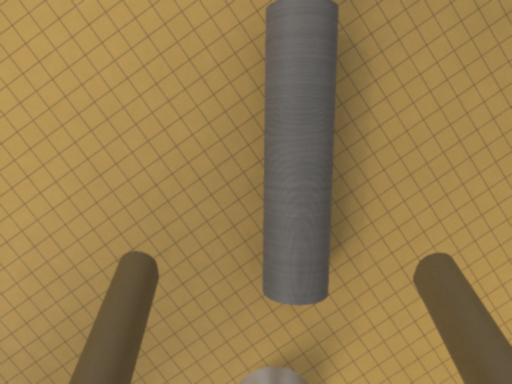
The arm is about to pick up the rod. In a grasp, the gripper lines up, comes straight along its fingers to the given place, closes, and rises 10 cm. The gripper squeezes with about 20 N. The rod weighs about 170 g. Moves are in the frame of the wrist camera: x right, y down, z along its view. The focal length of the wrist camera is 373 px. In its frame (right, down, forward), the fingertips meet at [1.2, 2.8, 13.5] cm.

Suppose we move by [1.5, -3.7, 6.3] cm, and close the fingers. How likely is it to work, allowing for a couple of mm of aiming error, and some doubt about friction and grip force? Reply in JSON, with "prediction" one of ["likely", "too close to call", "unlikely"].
{"prediction": "unlikely"}

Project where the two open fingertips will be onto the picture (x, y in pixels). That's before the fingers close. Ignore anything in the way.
[218, 175] and [393, 176]
